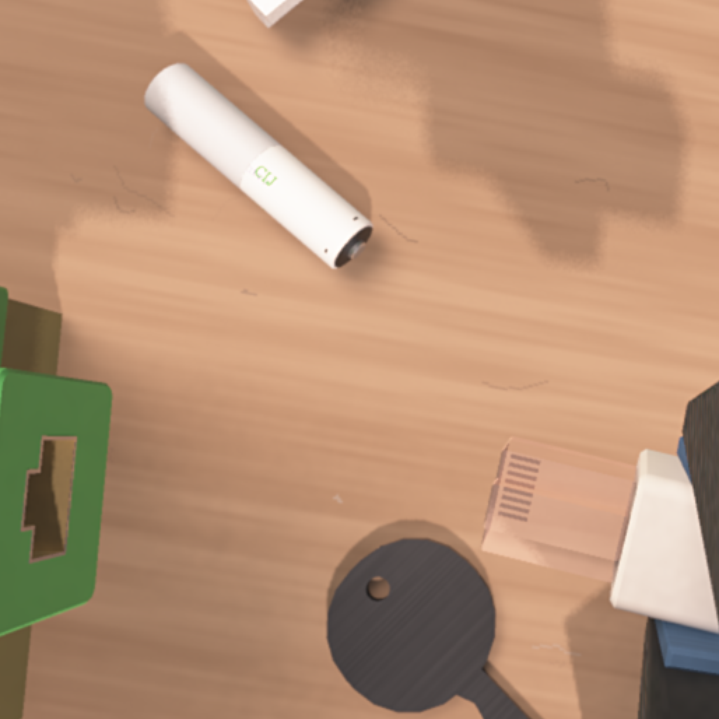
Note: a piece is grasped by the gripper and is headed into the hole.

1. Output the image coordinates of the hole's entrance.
(53, 497)
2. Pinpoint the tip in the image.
(495, 491)
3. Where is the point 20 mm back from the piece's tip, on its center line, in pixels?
(669, 534)
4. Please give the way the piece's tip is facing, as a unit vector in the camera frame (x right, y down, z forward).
[-0.97, -0.23, 0.06]
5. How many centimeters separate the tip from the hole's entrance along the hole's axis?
4.57 cm
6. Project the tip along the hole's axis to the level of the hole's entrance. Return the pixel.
(78, 480)
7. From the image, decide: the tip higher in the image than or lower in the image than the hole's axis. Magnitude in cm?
Higher, 0.18 cm
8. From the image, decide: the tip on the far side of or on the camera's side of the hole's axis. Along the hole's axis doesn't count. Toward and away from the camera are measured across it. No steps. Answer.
Far side
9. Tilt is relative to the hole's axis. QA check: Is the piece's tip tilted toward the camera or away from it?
The tip is tilted 5° away from the camera.
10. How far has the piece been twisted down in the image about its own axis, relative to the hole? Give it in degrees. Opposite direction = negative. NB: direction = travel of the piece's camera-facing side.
14
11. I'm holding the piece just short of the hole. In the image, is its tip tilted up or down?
Up
